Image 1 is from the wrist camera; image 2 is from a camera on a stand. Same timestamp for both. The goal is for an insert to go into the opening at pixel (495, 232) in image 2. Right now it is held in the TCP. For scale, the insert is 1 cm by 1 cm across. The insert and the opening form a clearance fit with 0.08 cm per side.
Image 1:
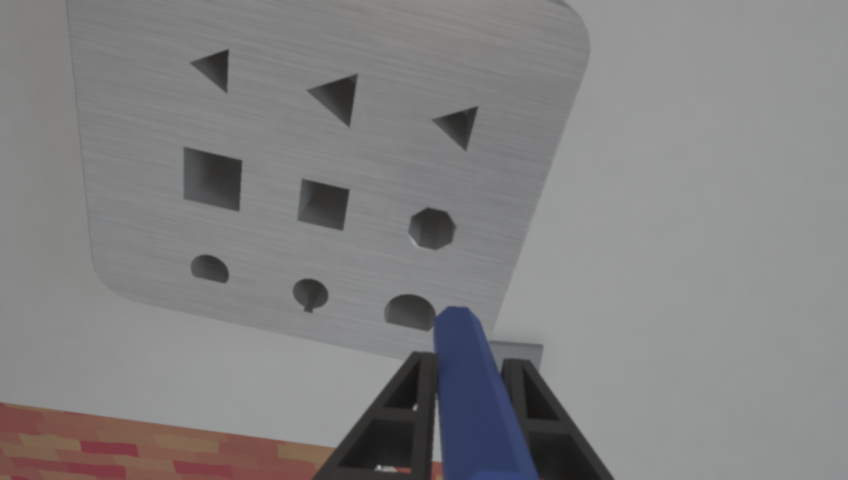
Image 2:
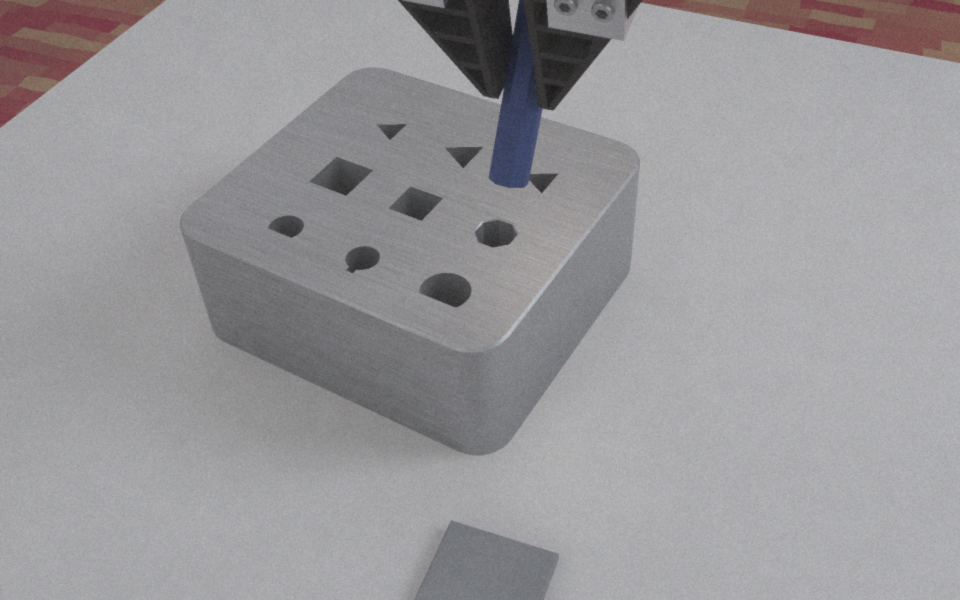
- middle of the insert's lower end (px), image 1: (456, 328)
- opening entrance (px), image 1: (431, 230)
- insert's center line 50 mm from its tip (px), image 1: (481, 446)
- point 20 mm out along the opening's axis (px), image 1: (426, 272)
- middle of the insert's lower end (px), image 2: (508, 181)
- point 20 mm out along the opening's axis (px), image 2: (494, 178)
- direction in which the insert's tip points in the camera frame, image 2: [-0.16, 0.89, 0.44]
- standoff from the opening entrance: 27.7 mm
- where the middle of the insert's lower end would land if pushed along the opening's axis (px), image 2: (509, 257)
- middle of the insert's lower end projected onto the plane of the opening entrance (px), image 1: (459, 261)

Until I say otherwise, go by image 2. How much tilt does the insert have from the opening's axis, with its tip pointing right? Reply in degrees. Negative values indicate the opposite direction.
-11.0

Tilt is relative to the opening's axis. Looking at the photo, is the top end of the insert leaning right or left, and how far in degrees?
Right, 11.0°

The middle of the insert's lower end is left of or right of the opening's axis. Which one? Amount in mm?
right, 3.9 mm

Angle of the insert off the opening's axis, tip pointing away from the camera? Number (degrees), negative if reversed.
-18.9

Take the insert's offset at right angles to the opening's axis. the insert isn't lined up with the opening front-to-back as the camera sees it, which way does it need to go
back, away from the camera

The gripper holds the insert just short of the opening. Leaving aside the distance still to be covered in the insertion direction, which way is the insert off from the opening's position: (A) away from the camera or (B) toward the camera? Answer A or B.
B
